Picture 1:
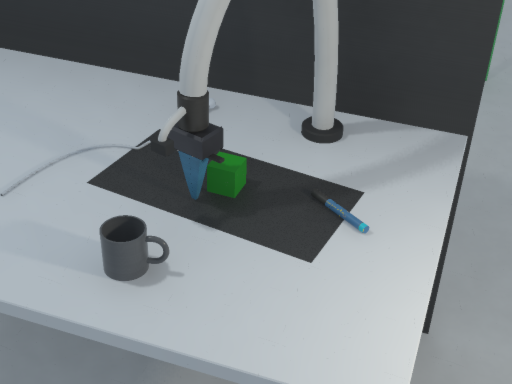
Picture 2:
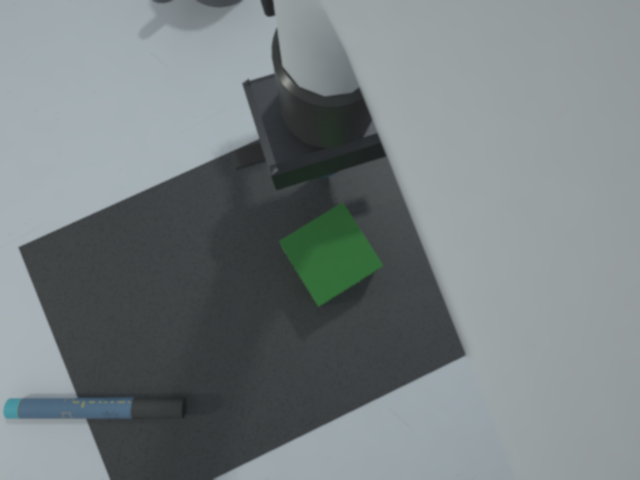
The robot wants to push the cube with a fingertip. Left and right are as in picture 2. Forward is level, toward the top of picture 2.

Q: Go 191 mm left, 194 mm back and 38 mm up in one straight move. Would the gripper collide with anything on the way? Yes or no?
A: No
